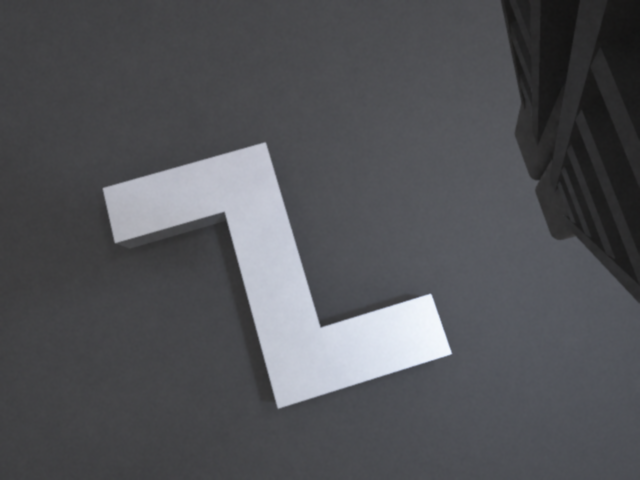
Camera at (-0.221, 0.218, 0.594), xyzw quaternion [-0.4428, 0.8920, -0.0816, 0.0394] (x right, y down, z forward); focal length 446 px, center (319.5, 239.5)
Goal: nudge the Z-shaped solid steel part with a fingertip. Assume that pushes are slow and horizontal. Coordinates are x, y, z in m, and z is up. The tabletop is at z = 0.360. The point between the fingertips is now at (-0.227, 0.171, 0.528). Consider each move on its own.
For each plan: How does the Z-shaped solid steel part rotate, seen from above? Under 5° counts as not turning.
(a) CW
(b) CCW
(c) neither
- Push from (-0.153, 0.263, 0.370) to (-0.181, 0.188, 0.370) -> a
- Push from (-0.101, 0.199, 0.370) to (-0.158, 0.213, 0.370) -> c
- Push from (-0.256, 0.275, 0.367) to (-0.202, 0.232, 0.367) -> b
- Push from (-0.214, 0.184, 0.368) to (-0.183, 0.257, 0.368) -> a
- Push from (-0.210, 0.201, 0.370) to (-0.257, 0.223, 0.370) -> a
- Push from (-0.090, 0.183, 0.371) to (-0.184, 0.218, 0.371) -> c
